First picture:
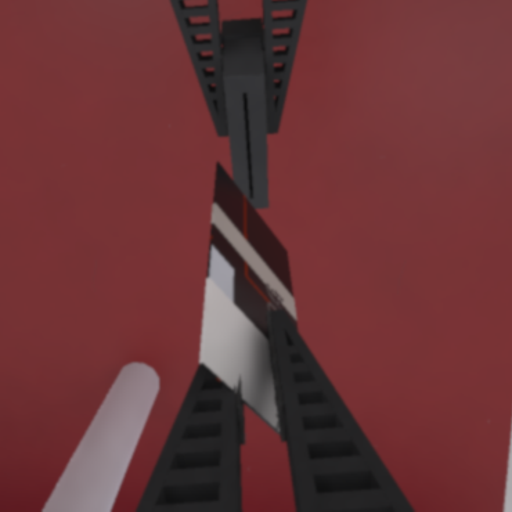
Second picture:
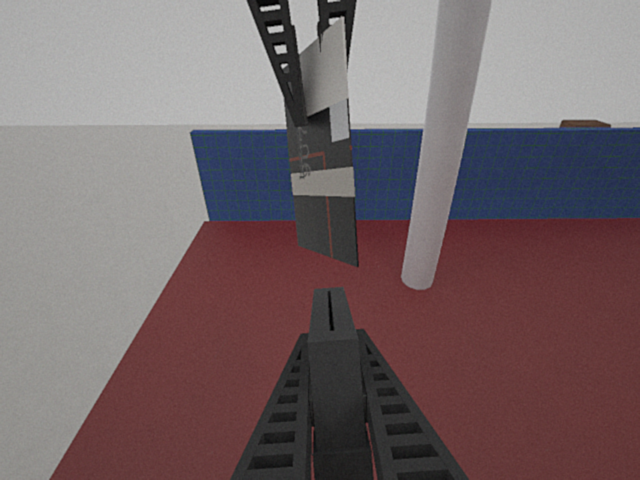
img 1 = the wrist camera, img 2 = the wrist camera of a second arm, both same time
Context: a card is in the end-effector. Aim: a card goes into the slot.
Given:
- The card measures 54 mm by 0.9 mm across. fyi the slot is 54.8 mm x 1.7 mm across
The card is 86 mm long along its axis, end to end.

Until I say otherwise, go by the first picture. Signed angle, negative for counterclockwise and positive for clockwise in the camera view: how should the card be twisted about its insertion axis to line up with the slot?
29°

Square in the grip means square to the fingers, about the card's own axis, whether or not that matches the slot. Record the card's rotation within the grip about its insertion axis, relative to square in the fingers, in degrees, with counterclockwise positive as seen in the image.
+28°

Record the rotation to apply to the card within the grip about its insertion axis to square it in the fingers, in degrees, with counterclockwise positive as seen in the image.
-28°

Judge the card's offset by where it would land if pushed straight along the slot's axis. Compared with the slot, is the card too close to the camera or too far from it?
Too far

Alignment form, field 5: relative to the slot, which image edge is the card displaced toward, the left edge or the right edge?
Right edge

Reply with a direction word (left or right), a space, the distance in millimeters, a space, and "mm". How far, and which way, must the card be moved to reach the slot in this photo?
left 1.3 mm

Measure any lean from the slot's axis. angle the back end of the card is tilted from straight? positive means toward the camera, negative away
+7°

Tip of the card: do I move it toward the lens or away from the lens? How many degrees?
Toward the lens, 7°
